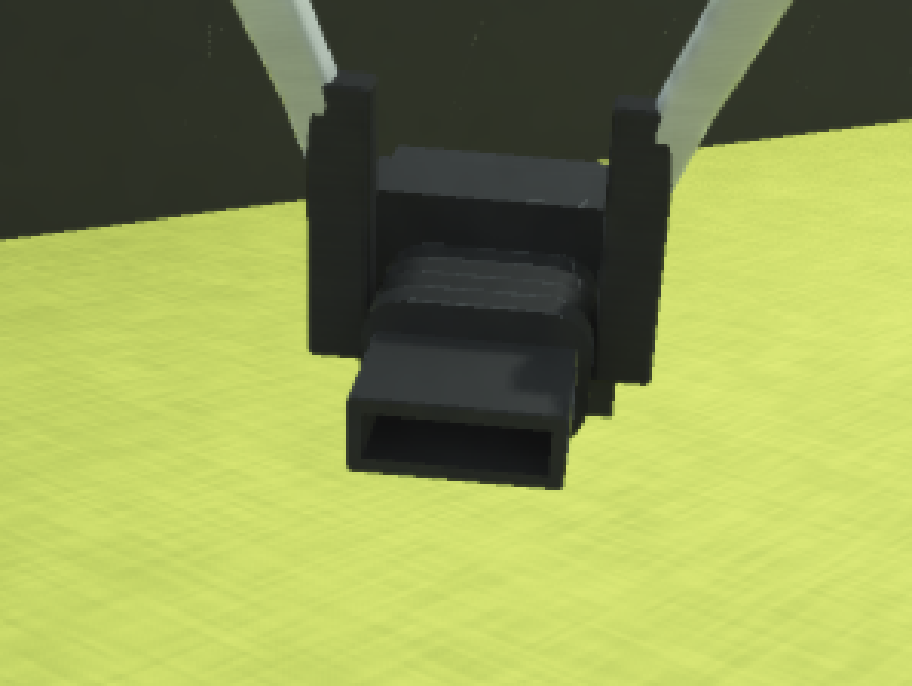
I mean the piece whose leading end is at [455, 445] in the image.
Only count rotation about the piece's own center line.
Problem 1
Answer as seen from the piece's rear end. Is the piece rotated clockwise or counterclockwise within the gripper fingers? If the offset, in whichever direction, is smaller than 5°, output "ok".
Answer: ok

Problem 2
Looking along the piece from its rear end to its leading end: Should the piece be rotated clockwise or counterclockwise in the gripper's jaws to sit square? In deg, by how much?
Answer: 0°

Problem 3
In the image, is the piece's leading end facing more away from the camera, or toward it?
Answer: Toward
